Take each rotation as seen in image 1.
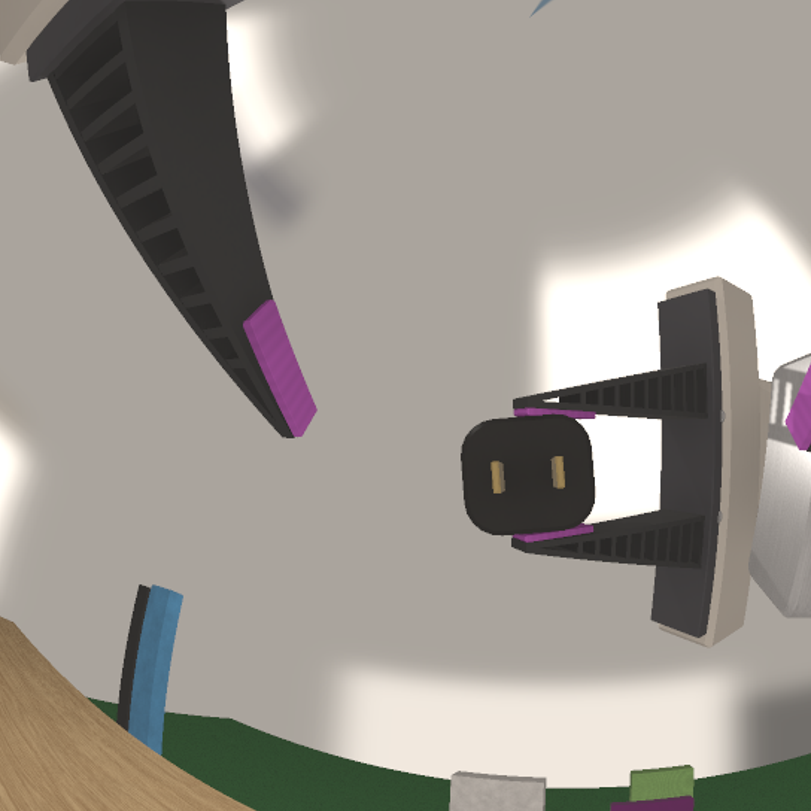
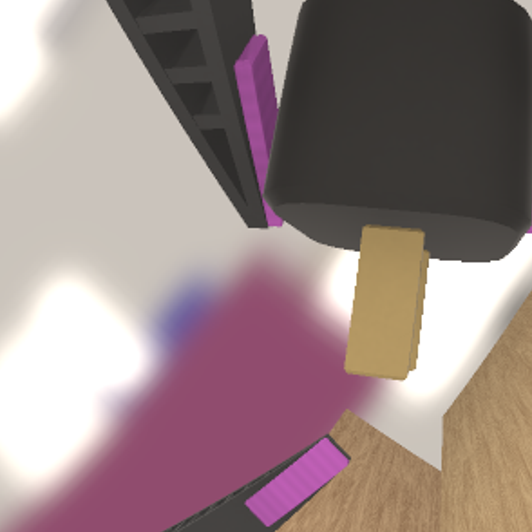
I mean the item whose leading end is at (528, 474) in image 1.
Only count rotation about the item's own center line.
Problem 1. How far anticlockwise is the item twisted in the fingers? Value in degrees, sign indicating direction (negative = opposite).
6
